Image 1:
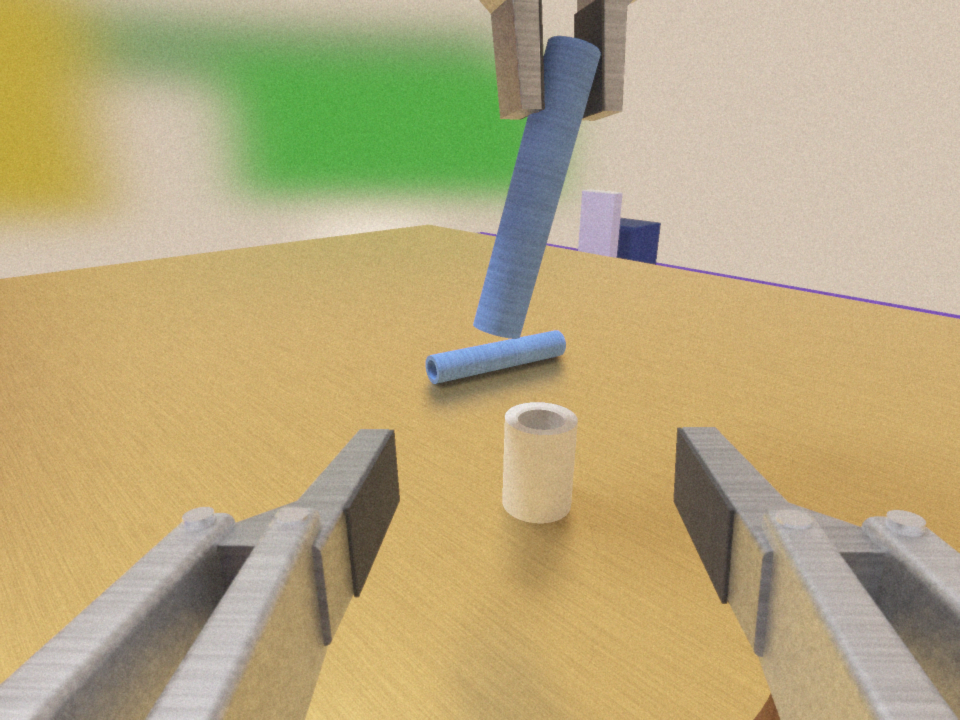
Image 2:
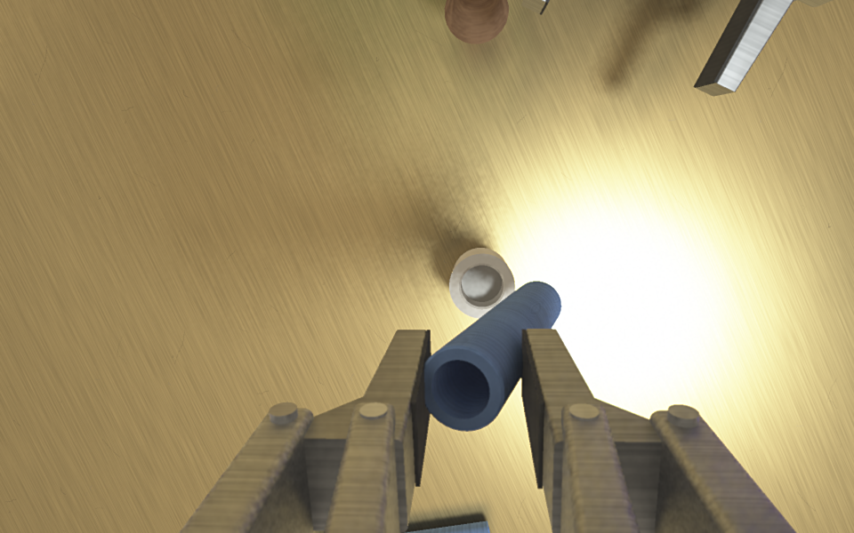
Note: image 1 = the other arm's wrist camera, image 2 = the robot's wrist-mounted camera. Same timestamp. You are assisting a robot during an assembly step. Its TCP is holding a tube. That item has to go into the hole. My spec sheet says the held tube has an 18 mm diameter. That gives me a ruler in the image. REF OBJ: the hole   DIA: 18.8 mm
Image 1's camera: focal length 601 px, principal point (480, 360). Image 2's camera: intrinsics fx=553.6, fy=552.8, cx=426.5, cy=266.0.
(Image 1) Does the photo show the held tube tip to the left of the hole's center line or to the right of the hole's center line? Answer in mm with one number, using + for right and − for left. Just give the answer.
-18.4

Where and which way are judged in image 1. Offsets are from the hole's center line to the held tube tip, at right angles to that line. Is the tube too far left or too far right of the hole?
left

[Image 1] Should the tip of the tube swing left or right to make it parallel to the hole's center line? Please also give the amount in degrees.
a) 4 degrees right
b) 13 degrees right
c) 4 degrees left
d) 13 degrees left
b

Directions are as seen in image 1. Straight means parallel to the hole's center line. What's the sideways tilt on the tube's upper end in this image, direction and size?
Right, 13°

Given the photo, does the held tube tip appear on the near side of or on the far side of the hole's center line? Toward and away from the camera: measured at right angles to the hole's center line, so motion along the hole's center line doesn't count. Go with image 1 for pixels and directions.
near side

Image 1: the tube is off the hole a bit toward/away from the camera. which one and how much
toward, 7.0 mm

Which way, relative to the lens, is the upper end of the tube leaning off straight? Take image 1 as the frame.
Away from the lens

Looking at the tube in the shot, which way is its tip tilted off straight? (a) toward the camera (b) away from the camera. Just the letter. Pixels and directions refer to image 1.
a
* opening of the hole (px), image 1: (541, 417)
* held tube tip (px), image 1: (496, 330)
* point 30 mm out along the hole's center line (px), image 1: (545, 347)
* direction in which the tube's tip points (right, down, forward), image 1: [-0.25, 0.94, 0.25]
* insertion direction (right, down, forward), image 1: [-0.01, 0.93, 0.36]
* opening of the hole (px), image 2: (482, 286)
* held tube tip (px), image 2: (537, 304)
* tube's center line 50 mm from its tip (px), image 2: (509, 335)
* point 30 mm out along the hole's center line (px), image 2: (483, 296)
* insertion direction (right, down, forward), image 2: [0.08, -0.10, 0.99]
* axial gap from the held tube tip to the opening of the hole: 38.4 mm
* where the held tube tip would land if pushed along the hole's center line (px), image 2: (527, 290)
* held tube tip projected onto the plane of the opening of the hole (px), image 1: (494, 423)
